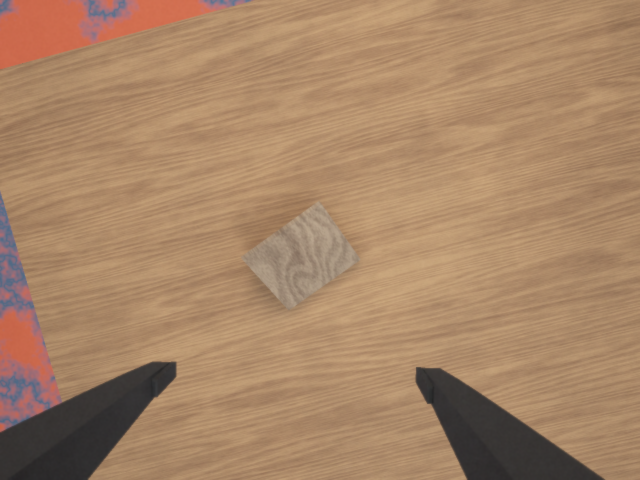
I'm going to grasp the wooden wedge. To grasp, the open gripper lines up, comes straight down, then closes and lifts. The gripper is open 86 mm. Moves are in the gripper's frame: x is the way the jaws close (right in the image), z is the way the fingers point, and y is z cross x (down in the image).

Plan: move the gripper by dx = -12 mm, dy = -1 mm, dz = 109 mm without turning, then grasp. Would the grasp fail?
Yes.

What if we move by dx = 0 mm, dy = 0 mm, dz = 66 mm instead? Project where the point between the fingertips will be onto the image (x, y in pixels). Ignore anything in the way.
[305, 323]

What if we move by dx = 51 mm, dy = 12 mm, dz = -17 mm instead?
[450, 431]

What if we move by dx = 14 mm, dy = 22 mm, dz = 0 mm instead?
[333, 432]

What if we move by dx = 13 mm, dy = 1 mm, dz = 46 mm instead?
[329, 336]

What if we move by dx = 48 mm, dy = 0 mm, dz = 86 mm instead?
[391, 316]

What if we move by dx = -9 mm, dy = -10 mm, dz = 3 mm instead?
[273, 341]

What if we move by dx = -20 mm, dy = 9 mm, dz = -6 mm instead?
[237, 402]
